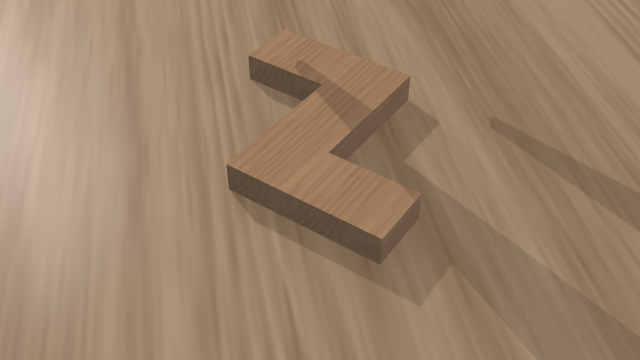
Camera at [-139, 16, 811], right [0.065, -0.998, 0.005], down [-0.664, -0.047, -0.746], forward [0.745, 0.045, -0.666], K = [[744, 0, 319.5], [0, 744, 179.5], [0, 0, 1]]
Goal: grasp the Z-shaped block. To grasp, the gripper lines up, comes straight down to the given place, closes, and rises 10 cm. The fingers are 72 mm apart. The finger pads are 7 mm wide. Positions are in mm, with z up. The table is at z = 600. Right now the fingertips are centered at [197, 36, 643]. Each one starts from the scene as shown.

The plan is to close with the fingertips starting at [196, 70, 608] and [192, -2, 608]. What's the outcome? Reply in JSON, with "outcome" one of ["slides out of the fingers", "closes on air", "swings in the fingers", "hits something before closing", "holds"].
{"outcome": "slides out of the fingers"}

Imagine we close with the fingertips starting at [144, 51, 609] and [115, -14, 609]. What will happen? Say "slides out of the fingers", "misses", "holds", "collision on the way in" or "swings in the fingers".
holds

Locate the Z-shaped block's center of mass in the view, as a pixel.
[325, 129]

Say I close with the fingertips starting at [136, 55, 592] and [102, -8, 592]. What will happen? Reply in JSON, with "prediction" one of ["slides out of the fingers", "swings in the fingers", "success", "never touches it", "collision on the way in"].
{"prediction": "collision on the way in"}

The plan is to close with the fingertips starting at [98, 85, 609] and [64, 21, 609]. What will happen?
A finger hits the Z-shaped block on the way in.

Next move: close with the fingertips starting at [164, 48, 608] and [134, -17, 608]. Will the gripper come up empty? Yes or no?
Yes

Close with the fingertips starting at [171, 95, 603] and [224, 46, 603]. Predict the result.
The fingers miss it, and close on air.
